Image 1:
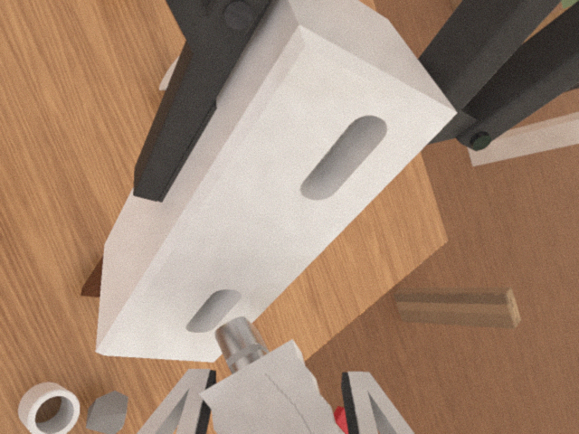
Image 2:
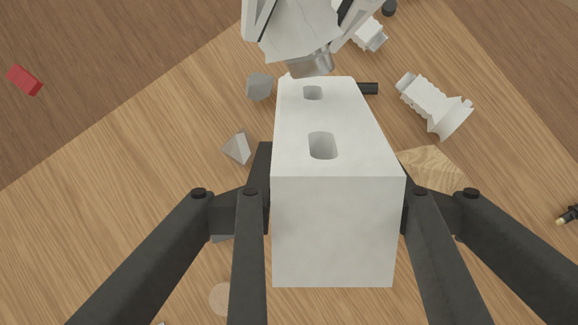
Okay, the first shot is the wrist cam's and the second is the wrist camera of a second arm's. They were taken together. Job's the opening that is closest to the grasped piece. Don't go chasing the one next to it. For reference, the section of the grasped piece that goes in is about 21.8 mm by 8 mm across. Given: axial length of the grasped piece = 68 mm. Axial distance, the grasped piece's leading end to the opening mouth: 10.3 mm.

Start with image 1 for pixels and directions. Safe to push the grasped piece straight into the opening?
Not yet. Swing the grasped piece's rear end 18 degrees left and 12 degrees towards the camera, pivoting on its tip. Roll it 45 degrees clockwise, as seen from its rear end. Shift the grasped piece 5.3 mm left and 8.1 mm away from the camera. Then guide it straight in.
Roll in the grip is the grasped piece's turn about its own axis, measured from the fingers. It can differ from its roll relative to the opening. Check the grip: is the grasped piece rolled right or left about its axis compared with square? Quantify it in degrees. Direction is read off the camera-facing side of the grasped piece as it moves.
Left, 8 degrees
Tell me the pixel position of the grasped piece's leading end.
(236, 330)
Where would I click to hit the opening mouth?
(212, 312)
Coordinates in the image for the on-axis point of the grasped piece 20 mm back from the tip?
(276, 411)
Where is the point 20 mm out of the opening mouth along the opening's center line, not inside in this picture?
(220, 387)
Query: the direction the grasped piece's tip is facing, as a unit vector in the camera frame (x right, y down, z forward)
[-0.48, -0.78, 0.39]
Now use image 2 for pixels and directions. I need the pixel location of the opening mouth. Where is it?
(312, 92)
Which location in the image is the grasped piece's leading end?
(313, 73)
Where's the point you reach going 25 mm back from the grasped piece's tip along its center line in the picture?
(290, 11)
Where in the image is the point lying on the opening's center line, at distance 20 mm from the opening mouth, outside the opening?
(314, 44)
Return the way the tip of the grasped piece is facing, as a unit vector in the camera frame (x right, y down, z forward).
[0.37, 0.85, 0.38]
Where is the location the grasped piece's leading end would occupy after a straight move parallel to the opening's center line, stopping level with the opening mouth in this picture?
(312, 98)
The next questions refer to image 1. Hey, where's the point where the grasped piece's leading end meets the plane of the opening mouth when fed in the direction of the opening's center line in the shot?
(231, 293)
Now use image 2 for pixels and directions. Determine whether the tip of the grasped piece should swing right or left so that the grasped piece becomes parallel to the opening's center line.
Left
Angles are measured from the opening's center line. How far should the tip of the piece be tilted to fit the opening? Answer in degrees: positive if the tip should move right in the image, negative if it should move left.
-22°
